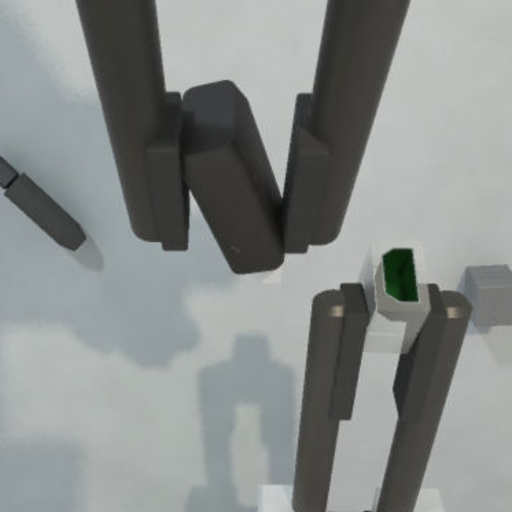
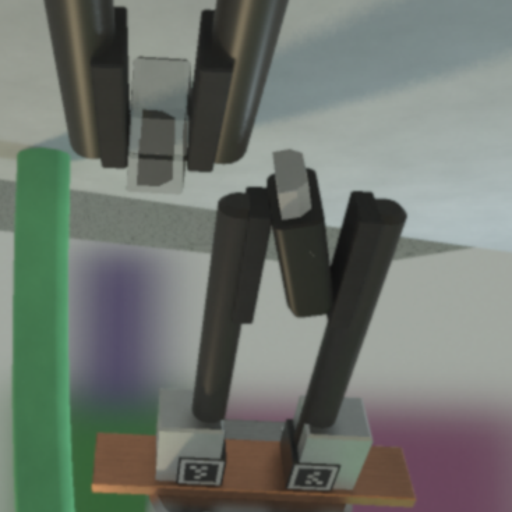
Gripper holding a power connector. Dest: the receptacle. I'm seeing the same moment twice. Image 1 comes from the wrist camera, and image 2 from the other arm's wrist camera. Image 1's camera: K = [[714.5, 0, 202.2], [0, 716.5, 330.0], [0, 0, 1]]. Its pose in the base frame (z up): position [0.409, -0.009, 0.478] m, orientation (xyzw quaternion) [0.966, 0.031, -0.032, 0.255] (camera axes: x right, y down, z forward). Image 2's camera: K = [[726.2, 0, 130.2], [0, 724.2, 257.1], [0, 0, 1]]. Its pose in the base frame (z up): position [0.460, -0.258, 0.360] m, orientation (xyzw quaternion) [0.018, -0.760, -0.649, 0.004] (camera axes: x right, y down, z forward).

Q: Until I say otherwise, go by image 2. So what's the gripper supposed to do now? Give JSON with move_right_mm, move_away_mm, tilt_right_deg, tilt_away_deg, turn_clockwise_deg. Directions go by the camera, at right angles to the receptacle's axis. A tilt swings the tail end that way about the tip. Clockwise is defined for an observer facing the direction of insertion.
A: {"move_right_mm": -33.1, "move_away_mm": -7.7, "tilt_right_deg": -18, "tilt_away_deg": -2, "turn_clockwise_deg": 0}

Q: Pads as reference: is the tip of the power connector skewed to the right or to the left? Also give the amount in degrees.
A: Left, 17 deg
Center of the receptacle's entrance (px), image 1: (399, 274)
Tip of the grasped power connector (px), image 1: (267, 257)
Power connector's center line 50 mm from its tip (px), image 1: (208, 118)
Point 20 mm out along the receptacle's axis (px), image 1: (420, 225)
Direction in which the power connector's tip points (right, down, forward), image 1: [0.31, 0.46, 0.83]
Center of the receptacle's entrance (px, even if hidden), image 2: (155, 162)
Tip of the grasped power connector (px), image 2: (289, 169)
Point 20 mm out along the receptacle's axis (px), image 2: (150, 217)
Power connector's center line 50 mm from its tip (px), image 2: (308, 291)
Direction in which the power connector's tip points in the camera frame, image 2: [-0.27, -0.65, -0.71]
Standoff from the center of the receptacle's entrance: 2 mm
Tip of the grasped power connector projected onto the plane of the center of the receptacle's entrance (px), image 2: (291, 163)
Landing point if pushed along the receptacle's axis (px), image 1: (266, 262)
